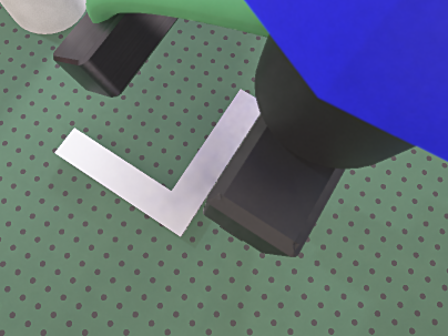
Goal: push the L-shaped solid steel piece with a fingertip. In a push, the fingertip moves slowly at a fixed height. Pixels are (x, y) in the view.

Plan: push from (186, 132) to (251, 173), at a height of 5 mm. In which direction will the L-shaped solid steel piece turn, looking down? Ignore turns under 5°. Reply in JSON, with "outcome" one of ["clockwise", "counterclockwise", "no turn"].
{"outcome": "clockwise"}

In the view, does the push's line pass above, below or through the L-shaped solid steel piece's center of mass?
Above it

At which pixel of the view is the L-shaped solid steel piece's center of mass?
(170, 166)

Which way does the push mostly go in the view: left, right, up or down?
right
